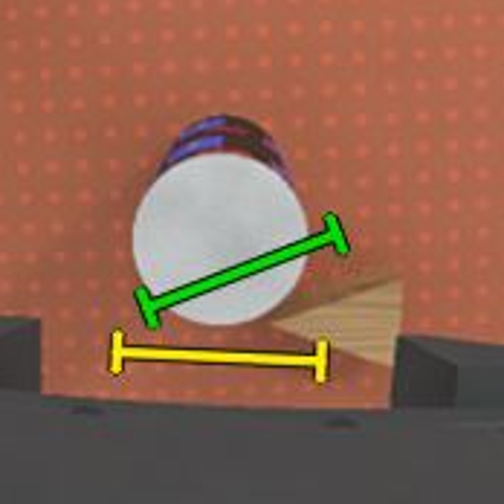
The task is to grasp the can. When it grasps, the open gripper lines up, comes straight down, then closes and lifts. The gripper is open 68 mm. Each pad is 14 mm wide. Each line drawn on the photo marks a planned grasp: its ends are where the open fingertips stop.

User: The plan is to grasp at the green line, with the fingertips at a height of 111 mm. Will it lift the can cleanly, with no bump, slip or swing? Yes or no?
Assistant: Yes
